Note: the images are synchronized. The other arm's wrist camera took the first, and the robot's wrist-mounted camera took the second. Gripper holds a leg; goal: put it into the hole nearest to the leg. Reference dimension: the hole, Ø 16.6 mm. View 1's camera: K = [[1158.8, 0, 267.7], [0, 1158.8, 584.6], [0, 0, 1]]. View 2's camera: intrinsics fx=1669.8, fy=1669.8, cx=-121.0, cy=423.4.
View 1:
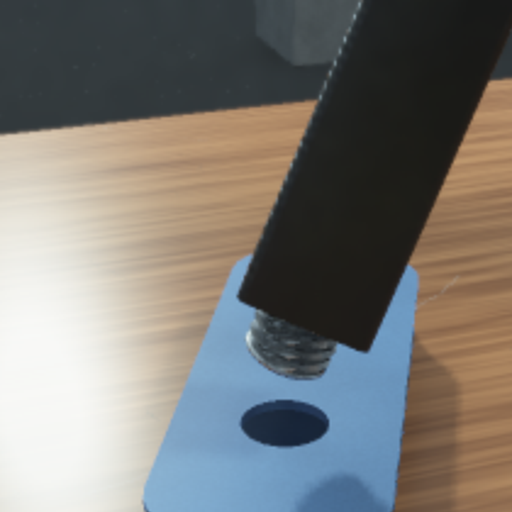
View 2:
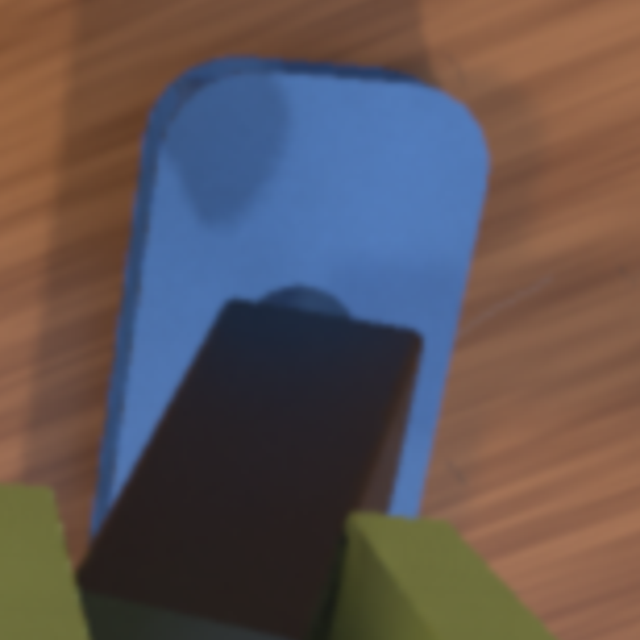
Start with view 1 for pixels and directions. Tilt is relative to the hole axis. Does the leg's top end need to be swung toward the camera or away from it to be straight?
The top end needs to be swung away from the camera.

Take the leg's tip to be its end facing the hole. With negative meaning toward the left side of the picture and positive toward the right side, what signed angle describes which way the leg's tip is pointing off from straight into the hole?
-20°
